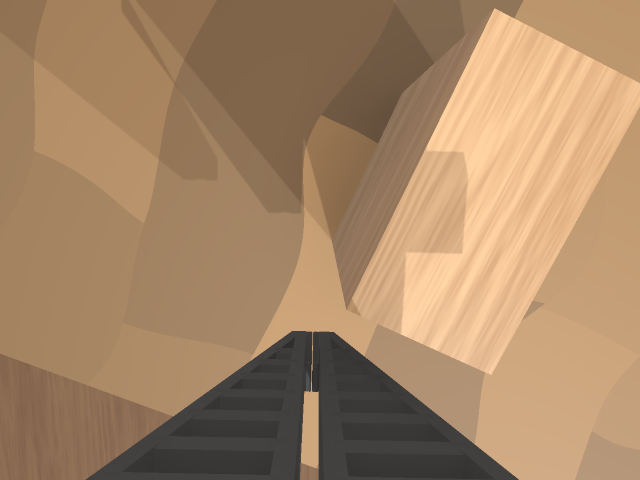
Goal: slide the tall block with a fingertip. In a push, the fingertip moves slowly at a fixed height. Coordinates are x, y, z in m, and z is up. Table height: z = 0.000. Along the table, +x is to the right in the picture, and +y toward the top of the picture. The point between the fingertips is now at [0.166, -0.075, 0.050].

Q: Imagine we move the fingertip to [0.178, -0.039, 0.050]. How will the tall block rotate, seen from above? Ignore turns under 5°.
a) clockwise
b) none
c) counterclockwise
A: a

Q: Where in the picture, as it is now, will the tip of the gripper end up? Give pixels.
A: [353, 232]

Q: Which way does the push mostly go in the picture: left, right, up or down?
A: up
